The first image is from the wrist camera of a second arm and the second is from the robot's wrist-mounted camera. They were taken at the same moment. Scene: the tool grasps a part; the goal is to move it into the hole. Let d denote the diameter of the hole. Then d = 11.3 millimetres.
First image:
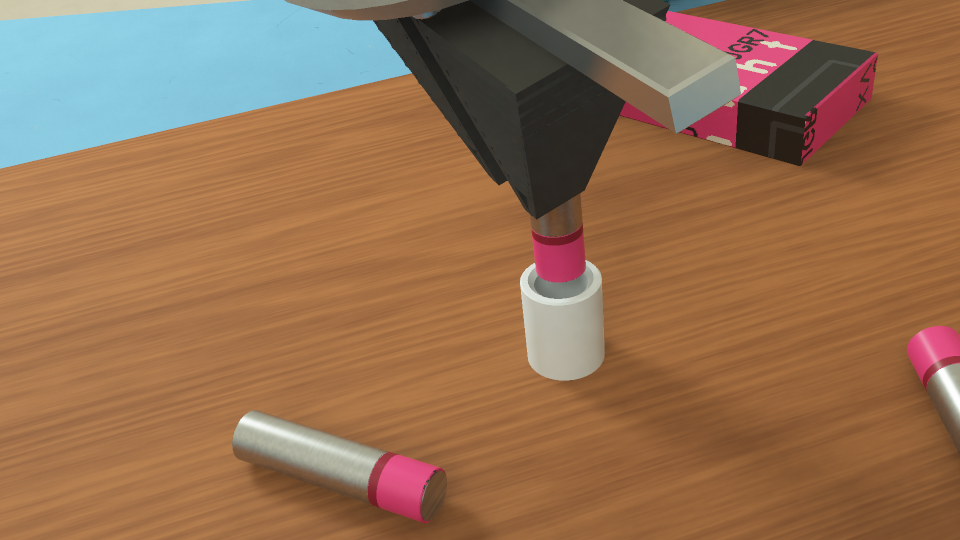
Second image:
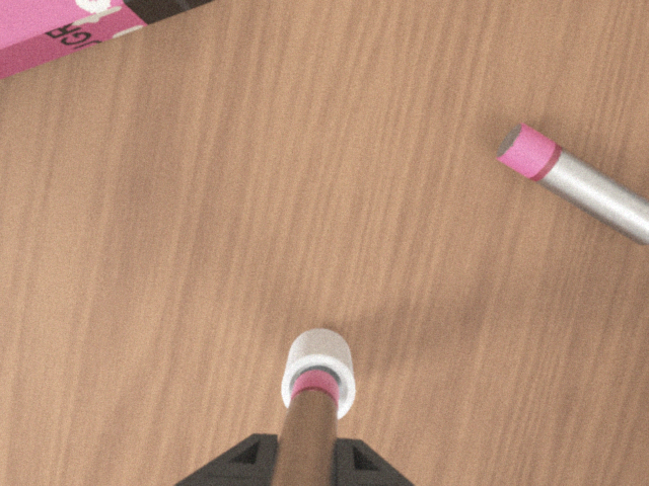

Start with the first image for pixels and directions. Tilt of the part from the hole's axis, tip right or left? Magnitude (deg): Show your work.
Tip at (560, 269)
10 mm back along its center line: (557, 229)
If it were straight, that would be at (558, 229)
The difference has a component of 0.9 px left
At about 4.94 px/mm, that's 0.9 / 4.94 = 0.2 mm
Its rear end leans asin(0.2 / 10) = 1° that way, so its tip points right
So: right, 1 degree
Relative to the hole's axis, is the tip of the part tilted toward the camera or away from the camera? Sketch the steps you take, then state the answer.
Tip at (560, 269)
10 mm back along its center line: (557, 229)
If it were straight, that would be at (558, 229)
The difference has a component of 1.0 px away from the camera
At about 2.78 px/mm, that's 1.0 / 2.78 = 0.4 mm
Its rear end leans asin(0.4 / 10) = 2° that way, so its tip points toward the camera
So: toward
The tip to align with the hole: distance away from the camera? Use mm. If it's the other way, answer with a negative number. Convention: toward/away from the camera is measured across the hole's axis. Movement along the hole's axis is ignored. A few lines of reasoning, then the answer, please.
The first image: tip at (560, 269), hole at (560, 278)
The second image: tip at (316, 391), hole at (318, 390)
Let g be the gap along the axis, d the offset away from the first image's camera, and s the offset to the right in the first image
s ≈ 0.2 mm
In the first image it looks 1.9 mm out along the axis: 0.8 g + 0.61 d = 1.9
In the second image it looks -0.5 mm across the axis (right is positive): -0.88 d + 0.48 s = -0.5
Solving: g = 1.9 mm, d = 0.7 mm
So: -0.7
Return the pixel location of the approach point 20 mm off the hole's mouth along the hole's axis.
(554, 197)
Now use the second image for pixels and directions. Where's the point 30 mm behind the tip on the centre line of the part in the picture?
(304, 466)
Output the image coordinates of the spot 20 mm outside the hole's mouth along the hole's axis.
(316, 434)
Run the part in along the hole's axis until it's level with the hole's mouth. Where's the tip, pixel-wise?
(316, 388)
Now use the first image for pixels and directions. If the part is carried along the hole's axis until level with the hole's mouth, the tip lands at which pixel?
(561, 276)
